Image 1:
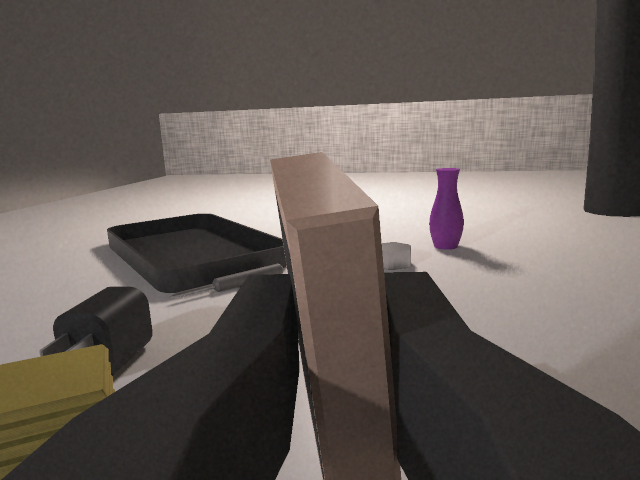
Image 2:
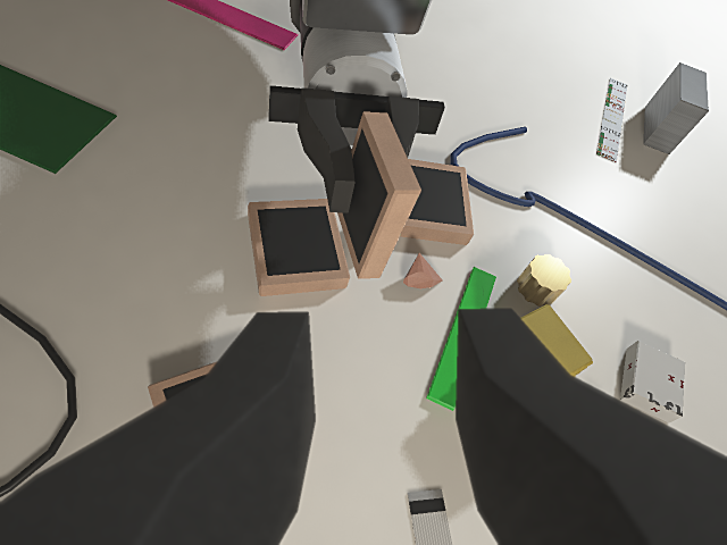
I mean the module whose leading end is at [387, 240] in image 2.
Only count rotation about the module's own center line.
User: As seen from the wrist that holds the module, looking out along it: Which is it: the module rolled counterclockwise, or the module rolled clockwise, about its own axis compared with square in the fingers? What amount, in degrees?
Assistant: counterclockwise, 5.3°
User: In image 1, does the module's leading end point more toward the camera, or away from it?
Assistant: away
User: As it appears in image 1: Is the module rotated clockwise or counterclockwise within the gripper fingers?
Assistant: counterclockwise
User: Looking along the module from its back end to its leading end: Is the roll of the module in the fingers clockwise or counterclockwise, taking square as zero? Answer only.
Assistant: counterclockwise
